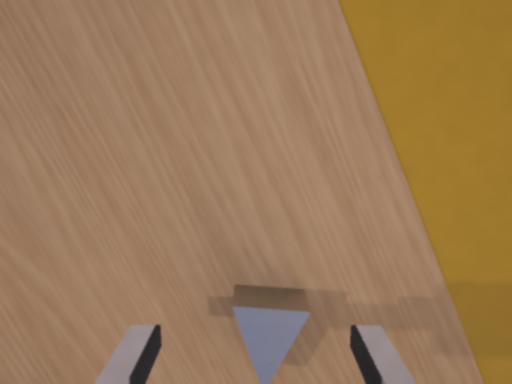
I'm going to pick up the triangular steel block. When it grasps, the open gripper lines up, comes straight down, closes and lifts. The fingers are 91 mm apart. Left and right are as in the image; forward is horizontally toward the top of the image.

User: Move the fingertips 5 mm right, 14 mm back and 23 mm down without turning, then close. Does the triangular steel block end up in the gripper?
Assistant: Yes
